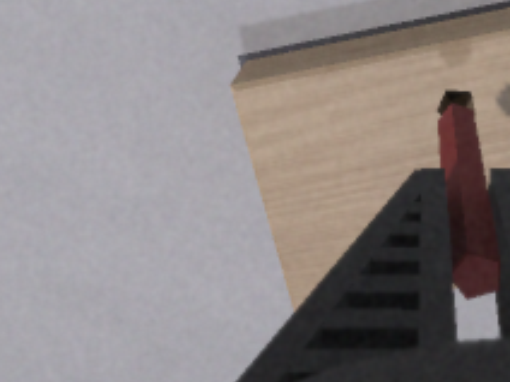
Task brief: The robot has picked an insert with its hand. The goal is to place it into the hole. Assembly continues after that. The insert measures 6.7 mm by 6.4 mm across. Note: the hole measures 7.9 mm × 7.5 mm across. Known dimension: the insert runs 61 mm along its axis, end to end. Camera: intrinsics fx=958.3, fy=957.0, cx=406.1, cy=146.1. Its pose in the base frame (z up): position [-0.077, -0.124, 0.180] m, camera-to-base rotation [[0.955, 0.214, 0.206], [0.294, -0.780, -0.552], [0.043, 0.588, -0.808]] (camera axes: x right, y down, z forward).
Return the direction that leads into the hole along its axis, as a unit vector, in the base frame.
[0.13, -0.25, -0.96]
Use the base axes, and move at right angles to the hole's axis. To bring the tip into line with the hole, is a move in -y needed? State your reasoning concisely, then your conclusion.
Move right ≈ 0.2 mm, along [0.91, 0.41, 0.02]
Move away from the camera ≈ 3.0 mm, along [0.39, -0.88, 0.28]
y: 0.2 × 0.41 + 3.0 × -0.88 = -2.6 mm
=> Yes
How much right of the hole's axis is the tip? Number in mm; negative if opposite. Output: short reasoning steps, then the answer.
Tip at [457, 120], hole at [456, 106]
Gap along the axis ≈ 17.1 mm
Pushed straight in, it lands at [454, 92]
Its miss has a component of 1.1 px left
Scale that way ≈ 5.08 px/mm
Offset = 1.1 / 5.08 = 0.2 mm
=> -0.2
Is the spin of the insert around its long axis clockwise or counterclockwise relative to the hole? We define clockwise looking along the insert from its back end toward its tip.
Clockwise
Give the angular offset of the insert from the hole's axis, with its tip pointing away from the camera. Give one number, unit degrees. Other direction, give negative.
0
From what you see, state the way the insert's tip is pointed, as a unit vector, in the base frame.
[0.13, -0.25, -0.96]
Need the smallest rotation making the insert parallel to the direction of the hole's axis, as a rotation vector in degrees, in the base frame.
[0, 0, 0]
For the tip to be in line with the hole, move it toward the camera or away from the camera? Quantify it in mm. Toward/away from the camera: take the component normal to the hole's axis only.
3.0 mm away
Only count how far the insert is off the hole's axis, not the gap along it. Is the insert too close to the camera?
Yes.
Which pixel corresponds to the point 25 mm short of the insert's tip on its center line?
[463, 170]
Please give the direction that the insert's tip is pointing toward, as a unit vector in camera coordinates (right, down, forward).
[0.01, -0.34, 0.94]
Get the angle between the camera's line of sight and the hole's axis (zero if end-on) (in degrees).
18
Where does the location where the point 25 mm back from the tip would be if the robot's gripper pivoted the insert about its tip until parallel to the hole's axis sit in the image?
[462, 171]
